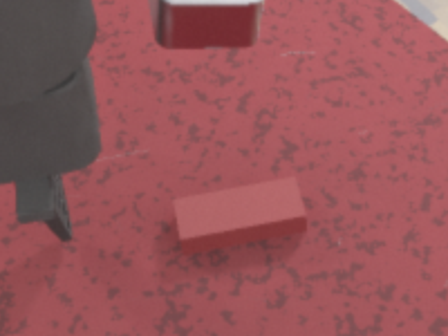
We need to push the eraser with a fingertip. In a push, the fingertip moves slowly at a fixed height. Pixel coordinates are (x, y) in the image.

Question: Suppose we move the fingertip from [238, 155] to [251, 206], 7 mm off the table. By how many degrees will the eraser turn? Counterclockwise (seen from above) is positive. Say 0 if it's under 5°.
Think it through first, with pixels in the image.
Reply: In the image, it goes mostly down.
The center of mass is at [239, 215].
The push's line passes right of the center of mass.
Pushing down, right of the center of mass, turns it clockwise.
Answer: -19
